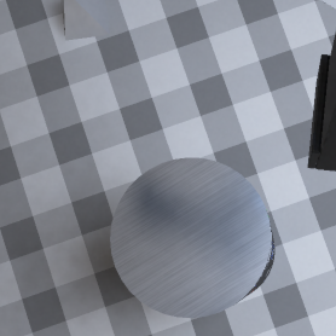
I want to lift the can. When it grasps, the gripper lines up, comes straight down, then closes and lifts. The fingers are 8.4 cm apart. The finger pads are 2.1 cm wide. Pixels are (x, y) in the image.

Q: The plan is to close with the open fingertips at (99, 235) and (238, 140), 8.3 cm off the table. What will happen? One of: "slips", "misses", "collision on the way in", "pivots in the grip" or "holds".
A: slips
